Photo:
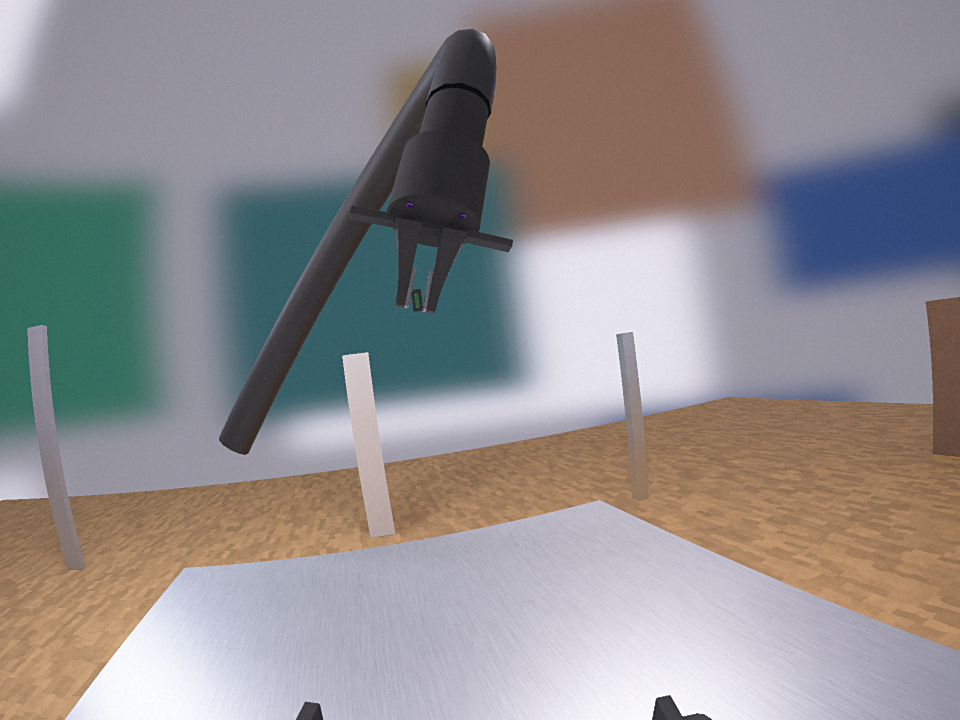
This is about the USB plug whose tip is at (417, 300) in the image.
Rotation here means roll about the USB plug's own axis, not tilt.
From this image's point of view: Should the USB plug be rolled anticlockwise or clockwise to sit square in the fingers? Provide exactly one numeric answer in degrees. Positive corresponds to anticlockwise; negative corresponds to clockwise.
-18
